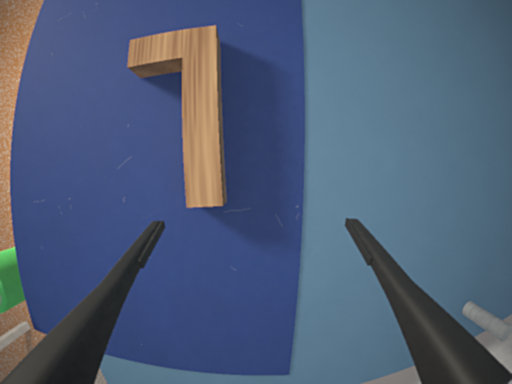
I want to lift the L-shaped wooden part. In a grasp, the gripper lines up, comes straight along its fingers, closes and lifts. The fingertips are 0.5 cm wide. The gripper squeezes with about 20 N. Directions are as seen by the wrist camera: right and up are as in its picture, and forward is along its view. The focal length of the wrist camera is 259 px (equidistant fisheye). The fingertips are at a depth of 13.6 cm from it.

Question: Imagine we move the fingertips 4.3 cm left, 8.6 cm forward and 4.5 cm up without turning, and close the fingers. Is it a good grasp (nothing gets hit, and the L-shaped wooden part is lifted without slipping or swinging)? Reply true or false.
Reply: true

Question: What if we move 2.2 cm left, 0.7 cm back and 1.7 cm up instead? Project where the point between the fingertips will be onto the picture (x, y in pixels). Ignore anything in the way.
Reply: (211, 191)

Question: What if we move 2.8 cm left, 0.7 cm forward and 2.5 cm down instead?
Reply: (206, 264)
